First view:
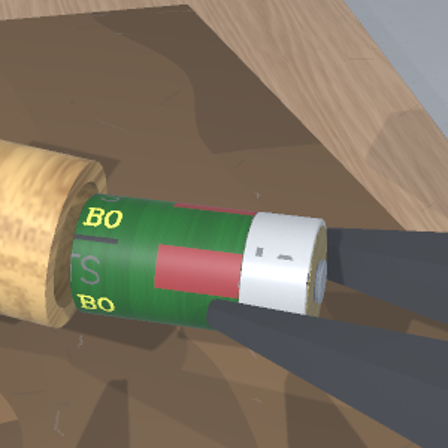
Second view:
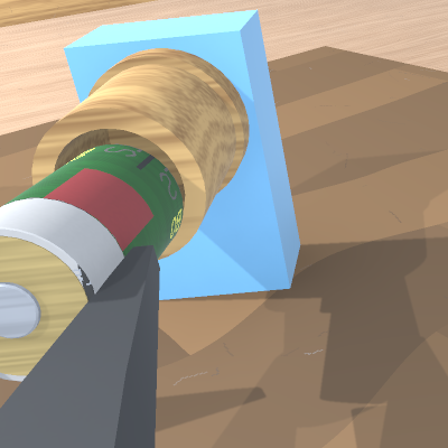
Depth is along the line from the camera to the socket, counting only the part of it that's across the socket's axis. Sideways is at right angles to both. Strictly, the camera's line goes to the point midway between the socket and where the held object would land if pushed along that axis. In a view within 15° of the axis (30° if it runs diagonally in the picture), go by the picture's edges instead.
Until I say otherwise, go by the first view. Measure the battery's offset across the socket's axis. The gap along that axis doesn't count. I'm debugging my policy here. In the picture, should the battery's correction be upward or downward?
Upward
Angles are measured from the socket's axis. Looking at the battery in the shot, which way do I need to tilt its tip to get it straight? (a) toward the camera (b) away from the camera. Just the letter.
a
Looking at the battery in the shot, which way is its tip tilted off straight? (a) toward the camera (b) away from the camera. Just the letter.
b
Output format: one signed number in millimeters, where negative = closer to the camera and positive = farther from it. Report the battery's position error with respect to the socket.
1.9
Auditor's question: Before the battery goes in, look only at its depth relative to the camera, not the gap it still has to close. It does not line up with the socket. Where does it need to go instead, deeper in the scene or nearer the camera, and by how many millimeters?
Nearer the camera, 1.9 mm
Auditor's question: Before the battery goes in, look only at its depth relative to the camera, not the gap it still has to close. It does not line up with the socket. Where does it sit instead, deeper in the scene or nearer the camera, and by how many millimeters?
Deeper in the scene, 1.9 mm
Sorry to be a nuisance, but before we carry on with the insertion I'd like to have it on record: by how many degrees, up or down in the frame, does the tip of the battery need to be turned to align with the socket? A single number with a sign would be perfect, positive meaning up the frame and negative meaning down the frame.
+6.0°
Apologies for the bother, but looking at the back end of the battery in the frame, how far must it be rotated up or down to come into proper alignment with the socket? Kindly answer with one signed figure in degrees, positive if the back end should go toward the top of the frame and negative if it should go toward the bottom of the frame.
-6.0°
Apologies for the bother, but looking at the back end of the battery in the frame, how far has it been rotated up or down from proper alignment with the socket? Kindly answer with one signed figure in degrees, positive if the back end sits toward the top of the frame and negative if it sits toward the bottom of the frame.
+6.0°
